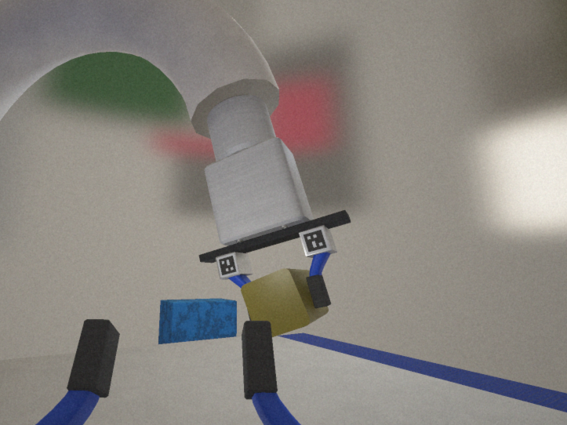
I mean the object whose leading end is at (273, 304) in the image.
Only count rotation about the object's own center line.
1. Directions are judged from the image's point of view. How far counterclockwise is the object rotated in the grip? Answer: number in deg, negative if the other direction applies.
7.9
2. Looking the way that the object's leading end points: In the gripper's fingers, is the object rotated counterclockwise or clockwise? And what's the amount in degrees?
7.9° clockwise
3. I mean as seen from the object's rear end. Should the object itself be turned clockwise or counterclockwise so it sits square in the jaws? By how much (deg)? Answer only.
7.9° counterclockwise
